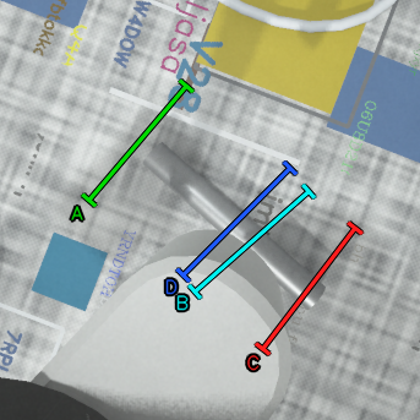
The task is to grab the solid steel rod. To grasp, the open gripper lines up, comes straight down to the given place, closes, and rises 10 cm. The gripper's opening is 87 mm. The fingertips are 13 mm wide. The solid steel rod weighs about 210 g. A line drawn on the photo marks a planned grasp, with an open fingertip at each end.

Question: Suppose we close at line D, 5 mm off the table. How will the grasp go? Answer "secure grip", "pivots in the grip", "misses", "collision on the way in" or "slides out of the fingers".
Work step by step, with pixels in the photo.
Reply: Open fingertips: (183, 275) and (290, 168)
Way in: clear.
The fingers overlap it by 11 mm from their tips.
Width at the pads: 16 mm
Once gripped, the pads press on it head-on.
Weight: about 210 g
Center of mass: (234, 225), 0 mm horizontally from the middle of where it's gripped
The pads can hold that.
Answer: secure grip
